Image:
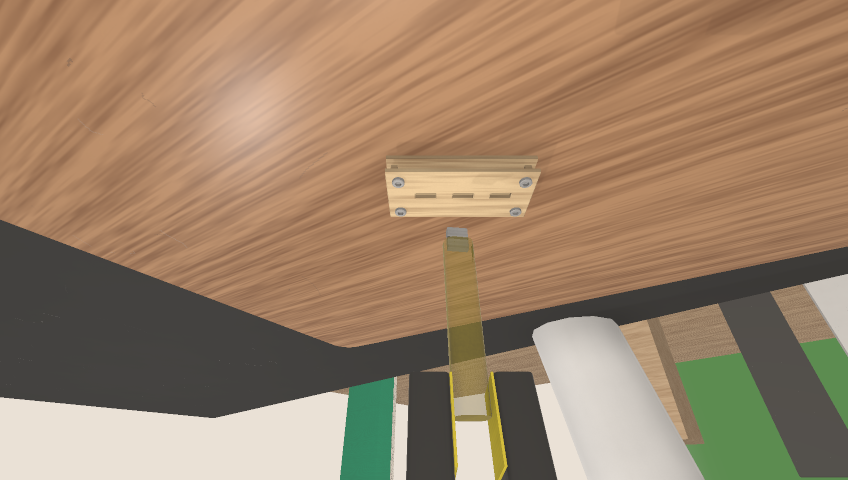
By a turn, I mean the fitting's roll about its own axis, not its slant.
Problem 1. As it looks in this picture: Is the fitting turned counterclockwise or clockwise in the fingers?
clockwise
